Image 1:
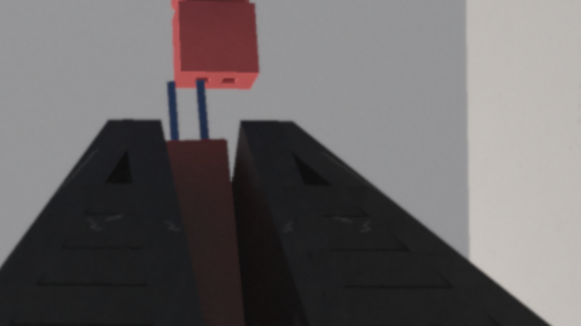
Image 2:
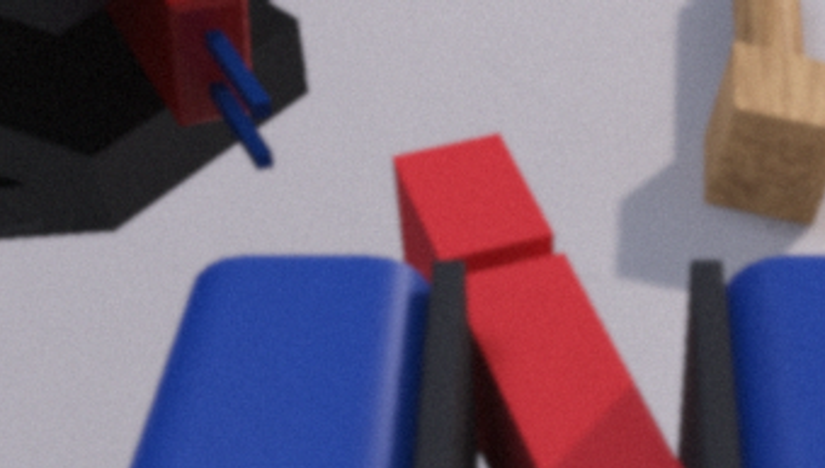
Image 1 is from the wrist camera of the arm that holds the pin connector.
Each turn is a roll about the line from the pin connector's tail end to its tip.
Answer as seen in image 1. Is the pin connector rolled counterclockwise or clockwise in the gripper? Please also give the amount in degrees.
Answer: Counterclockwise, 6 degrees
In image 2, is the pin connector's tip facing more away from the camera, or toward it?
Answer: Toward
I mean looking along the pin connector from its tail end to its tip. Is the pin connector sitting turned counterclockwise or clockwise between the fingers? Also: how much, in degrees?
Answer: Counterclockwise, 6 degrees
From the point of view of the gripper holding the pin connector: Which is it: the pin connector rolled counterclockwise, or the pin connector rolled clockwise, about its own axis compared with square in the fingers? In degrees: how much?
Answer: Counterclockwise, 6 degrees
